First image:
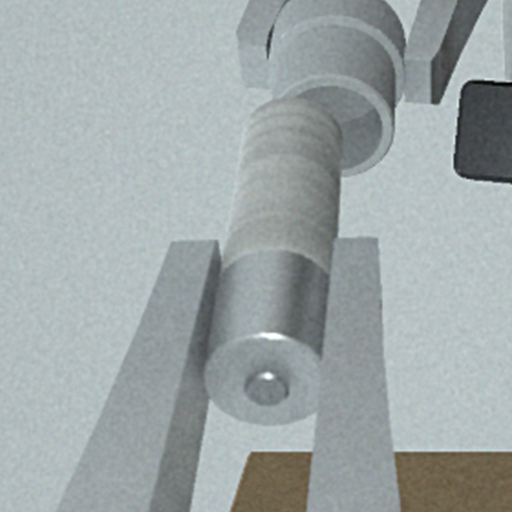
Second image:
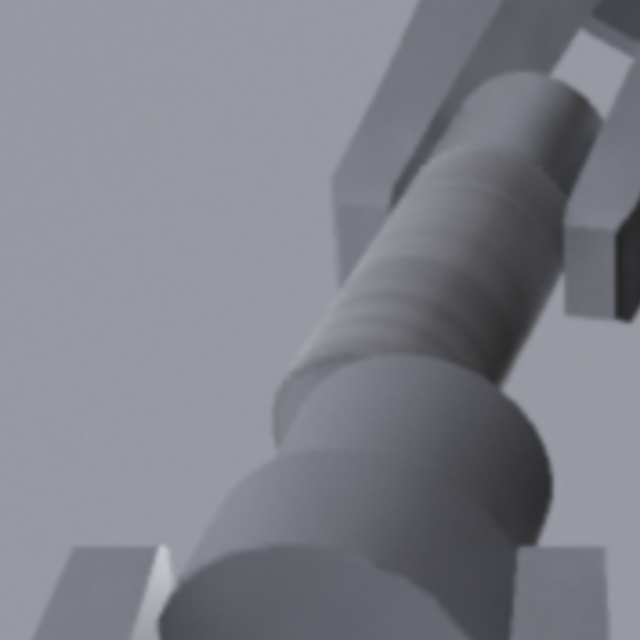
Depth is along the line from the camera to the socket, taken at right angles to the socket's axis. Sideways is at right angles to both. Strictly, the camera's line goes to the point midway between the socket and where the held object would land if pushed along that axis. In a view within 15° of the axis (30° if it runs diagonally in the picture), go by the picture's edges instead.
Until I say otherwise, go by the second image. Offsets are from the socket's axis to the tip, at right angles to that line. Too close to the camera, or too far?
Too far.
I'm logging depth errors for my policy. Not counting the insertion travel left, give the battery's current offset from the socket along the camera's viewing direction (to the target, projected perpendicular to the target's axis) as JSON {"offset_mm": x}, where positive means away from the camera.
{"offset_mm": 3}
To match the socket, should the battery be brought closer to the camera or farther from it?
Closer
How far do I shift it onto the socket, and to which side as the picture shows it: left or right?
4 mm to the right
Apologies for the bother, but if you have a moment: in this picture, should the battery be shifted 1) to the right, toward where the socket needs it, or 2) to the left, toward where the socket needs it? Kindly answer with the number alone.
1
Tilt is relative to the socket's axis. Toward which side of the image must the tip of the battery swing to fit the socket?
Right
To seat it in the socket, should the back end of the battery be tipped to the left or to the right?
left
